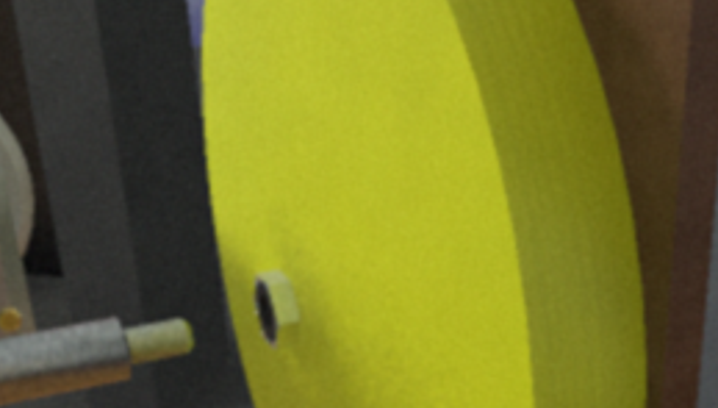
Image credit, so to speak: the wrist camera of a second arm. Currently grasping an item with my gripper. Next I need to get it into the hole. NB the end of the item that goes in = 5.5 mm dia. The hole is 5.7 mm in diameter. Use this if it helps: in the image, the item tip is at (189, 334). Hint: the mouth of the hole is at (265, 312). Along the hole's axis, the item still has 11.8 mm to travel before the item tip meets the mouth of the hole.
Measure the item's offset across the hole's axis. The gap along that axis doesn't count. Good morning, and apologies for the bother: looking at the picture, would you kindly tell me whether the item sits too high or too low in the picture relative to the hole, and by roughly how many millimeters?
Too low, by 1 mm

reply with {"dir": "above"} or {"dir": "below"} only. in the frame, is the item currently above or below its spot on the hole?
{"dir": "below"}

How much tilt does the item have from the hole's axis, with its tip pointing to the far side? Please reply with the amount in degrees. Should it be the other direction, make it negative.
0

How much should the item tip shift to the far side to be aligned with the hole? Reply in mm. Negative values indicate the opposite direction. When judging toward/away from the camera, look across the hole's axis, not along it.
-5

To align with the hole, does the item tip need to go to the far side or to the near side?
Near side
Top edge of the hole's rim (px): (262, 294)
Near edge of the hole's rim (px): (270, 311)
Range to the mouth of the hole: 19.5 cm
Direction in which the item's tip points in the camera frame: [0.91, -0.23, 0.33]
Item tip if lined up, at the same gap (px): (194, 326)
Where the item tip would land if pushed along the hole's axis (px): (258, 320)
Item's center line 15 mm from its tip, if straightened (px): (96, 353)
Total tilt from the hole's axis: 0 degrees
